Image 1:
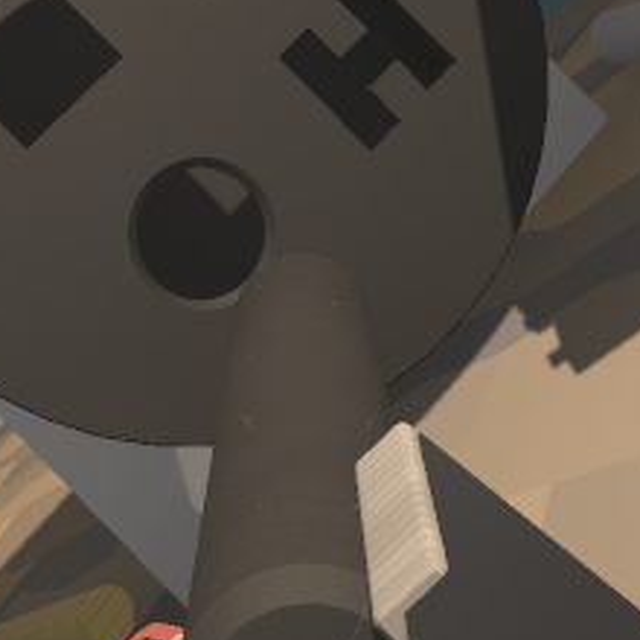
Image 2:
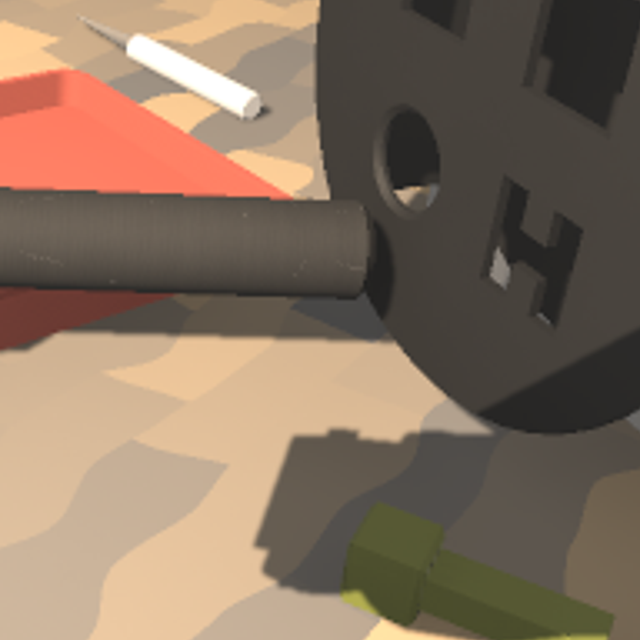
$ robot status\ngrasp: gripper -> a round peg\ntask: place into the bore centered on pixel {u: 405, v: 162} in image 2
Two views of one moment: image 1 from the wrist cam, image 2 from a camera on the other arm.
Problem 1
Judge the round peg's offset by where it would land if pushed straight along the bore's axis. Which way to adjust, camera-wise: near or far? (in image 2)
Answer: Near.

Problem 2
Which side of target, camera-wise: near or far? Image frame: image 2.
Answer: Far.

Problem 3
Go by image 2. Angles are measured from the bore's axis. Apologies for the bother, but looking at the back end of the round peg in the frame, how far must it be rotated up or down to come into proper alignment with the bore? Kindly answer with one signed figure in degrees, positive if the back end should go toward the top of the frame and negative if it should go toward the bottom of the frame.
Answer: -10°

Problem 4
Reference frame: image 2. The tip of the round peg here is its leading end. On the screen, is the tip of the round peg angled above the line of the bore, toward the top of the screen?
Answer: No

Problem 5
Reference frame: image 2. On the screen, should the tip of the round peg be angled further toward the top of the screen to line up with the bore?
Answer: Yes

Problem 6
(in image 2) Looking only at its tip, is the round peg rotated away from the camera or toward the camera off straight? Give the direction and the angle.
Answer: Toward the camera, 17°

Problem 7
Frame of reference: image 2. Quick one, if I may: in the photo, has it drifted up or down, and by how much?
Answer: Down, 16.7 mm

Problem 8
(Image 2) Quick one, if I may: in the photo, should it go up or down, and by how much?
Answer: Up, 16.7 mm

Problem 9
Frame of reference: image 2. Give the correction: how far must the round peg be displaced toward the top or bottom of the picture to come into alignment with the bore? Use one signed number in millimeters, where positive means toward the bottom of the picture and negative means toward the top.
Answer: -16.7 mm
